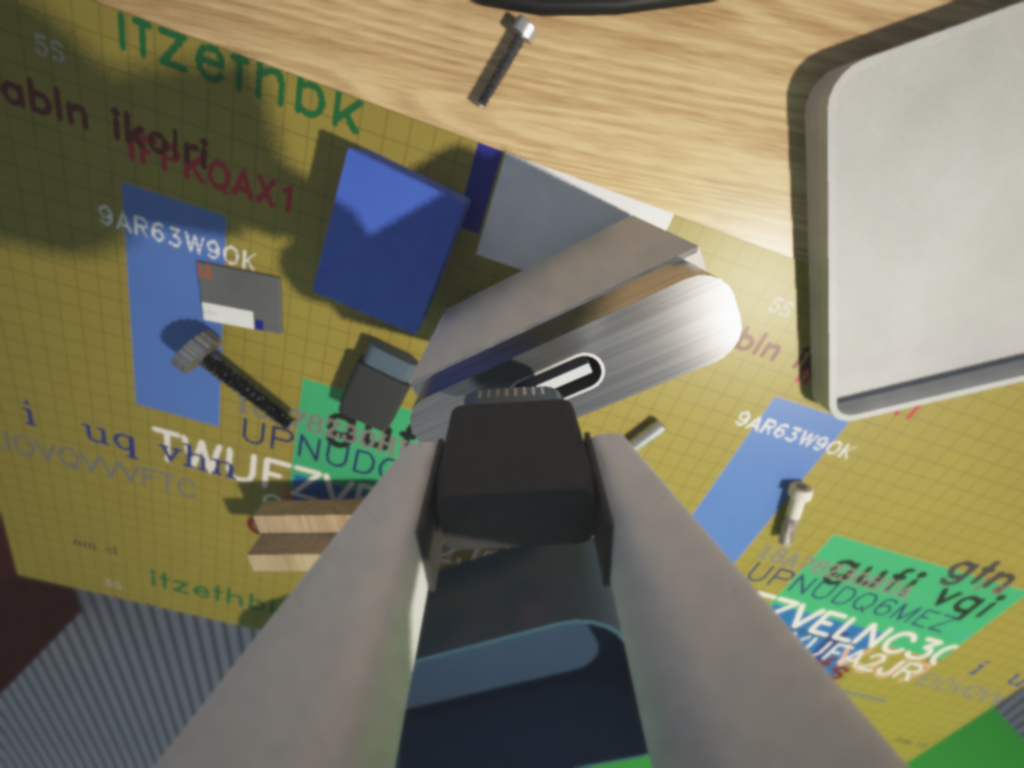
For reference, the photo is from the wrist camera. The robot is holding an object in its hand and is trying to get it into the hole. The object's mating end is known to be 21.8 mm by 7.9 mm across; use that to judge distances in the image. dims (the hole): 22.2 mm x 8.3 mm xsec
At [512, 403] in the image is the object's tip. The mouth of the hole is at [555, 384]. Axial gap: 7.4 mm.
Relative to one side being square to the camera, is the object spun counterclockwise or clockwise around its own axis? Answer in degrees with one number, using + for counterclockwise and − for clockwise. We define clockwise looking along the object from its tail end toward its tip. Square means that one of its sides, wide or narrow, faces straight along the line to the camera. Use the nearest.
1

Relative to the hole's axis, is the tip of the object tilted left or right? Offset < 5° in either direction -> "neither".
neither

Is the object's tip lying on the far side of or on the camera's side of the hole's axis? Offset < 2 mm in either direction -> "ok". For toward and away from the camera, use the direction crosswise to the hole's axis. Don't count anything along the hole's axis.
ok

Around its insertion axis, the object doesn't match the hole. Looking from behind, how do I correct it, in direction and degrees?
Counter-clockwise by 23°

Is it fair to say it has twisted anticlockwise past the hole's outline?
No

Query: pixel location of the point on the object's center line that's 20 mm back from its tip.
[514, 457]

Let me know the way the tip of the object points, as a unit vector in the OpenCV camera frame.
[0.00, -0.43, 0.90]

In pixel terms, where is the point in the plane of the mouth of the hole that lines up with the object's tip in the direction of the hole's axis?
[512, 388]
